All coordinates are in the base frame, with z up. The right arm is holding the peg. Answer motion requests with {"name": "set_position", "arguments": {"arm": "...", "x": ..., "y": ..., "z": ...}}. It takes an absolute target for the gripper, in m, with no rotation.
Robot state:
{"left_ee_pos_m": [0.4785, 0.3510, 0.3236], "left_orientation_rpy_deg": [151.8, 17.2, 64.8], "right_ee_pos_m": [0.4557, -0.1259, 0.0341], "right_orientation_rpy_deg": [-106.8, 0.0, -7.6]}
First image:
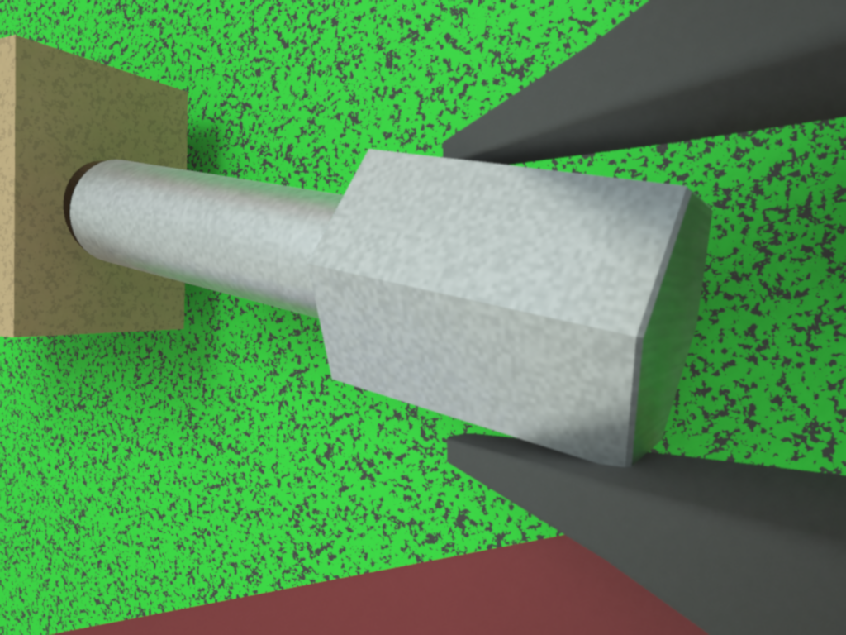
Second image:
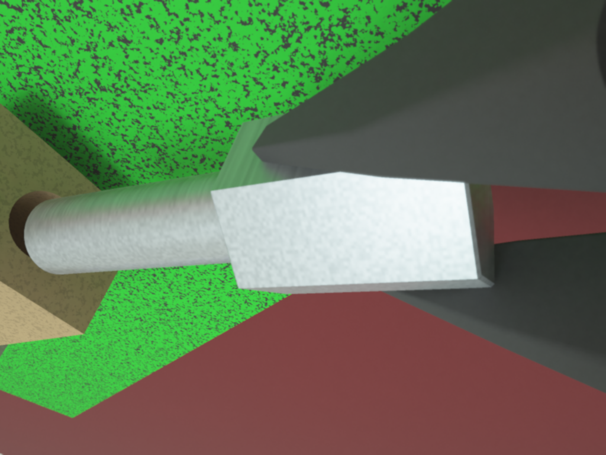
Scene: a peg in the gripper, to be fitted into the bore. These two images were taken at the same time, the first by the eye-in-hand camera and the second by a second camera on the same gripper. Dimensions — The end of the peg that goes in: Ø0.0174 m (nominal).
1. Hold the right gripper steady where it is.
{"name": "set_position", "arguments": {"arm": "right", "x": 0.4557, "y": -0.1259, "z": 0.0341}}
